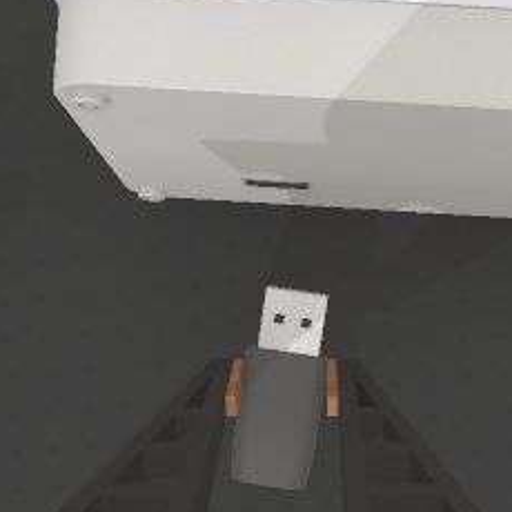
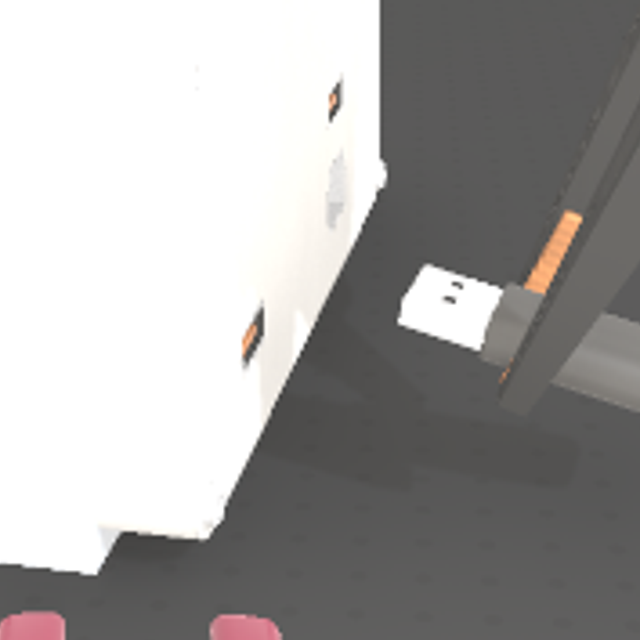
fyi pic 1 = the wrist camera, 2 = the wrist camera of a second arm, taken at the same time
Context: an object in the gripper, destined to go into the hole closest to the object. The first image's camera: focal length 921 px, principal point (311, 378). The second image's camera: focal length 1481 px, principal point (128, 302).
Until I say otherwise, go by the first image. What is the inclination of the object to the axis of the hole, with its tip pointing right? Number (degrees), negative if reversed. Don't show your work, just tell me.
+5

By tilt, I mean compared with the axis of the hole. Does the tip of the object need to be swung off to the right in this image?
No.

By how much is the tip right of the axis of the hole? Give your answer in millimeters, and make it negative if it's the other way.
+5

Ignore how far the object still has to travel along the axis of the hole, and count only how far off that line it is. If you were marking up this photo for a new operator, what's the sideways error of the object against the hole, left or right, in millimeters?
Right, 5 mm

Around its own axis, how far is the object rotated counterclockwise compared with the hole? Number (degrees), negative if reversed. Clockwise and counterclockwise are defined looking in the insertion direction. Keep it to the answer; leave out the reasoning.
+1

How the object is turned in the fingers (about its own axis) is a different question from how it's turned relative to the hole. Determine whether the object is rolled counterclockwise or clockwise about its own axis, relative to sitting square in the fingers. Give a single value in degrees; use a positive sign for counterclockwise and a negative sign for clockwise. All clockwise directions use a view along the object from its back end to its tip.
+2

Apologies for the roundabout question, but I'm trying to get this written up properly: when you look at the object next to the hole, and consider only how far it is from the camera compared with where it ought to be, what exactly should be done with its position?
Move it farther from the camera

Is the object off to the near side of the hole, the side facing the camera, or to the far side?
near

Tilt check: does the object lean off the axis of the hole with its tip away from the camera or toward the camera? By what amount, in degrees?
toward, 14°
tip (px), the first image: (297, 290)
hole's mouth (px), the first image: (277, 184)
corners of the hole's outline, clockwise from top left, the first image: (245, 179), (308, 183), (308, 189), (246, 185)
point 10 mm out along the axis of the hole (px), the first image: (274, 233)
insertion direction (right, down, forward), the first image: [0.06, -1.00, 0.04]
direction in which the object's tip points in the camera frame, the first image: [0.16, -0.97, -0.19]
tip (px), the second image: (411, 293)
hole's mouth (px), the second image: (253, 337)
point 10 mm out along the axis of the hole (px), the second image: (320, 342)
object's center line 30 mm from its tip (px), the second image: (620, 361)
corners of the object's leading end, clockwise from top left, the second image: (425, 263), (417, 290), (397, 324), (404, 296)
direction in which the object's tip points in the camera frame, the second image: [-0.90, -0.31, 0.29]
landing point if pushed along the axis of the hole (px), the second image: (260, 284)
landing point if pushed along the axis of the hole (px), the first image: (304, 178)

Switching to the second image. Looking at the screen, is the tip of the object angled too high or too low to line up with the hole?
Too high

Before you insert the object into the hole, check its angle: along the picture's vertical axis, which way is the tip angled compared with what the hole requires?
Up
